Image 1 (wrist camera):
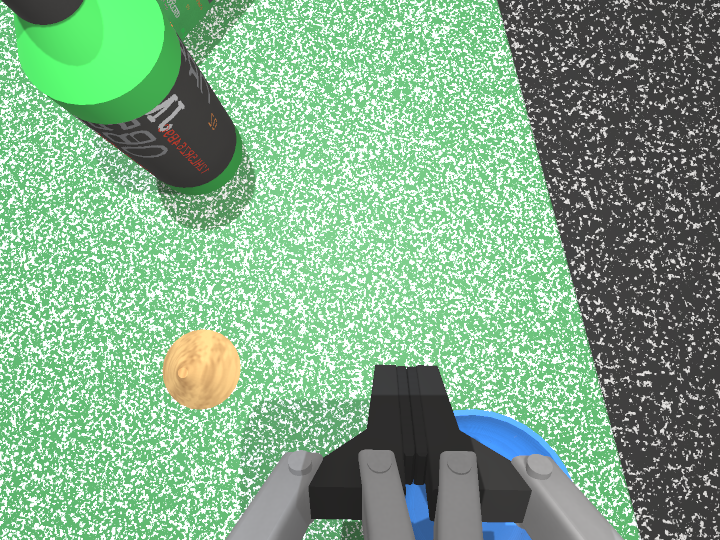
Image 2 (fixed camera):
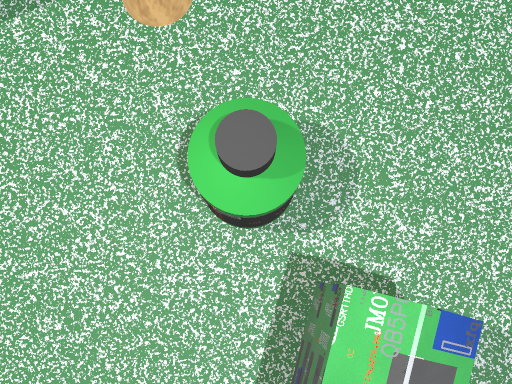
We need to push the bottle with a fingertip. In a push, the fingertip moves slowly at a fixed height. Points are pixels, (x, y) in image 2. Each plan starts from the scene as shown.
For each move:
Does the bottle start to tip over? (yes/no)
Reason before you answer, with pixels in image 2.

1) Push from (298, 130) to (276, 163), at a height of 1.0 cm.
Center of mass: (247, 168)
The push is 1.0 cm up, and the edge of the base is 3.0 cm past the center of mass.
Tipping takes table friction over about 3.0, and most tables have less.
Answer: no

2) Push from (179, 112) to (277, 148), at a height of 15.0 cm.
Center of mass: (247, 168)
The push is 15.0 cm up, and the edge of the base is 3.0 cm past the center of mass.
Tipping takes table friction over about 0.2, and most tables have more.
Answer: yes

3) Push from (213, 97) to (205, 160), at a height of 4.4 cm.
Center of mass: (247, 168)
The push is 4.4 cm up, and the edge of the base is 3.0 cm past the center of mass.
Tipping takes table friction over about 0.7, and most tables have less.
Answer: no
